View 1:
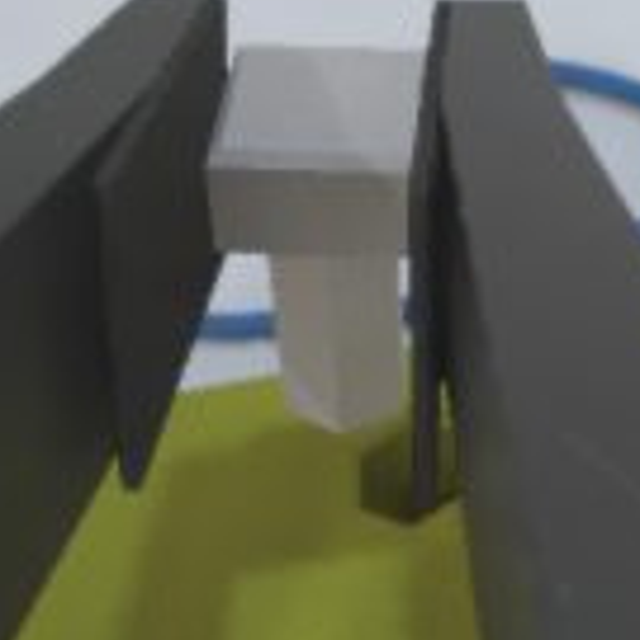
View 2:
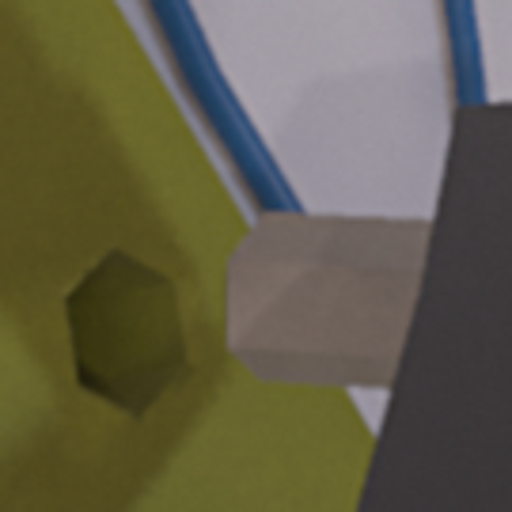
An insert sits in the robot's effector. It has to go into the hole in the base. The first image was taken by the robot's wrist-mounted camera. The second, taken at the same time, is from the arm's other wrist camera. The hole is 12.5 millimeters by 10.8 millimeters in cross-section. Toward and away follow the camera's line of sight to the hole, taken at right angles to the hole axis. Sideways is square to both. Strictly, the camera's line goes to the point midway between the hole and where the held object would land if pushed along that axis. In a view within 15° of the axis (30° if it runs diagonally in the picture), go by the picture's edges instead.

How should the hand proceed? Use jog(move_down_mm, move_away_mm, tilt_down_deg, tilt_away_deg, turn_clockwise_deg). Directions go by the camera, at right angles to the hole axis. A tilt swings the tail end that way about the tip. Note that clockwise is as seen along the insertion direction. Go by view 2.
jog(0.7, 0.7, -13, -16, 0)
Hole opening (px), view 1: (412,468)
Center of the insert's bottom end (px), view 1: (345,390)
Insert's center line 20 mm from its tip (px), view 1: (332,213)
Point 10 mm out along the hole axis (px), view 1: (370,407)
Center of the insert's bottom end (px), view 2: (257,295)
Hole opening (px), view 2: (133,330)
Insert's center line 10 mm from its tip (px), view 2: (391,303)
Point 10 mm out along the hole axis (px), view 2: (232,311)
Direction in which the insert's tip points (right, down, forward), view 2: [-0.95, -0.02, 0.31]
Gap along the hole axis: 13.3 mm
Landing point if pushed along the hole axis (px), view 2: (124,322)
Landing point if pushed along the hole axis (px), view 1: (402,472)
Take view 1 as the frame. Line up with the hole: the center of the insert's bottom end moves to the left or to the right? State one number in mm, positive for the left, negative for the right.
-1.0
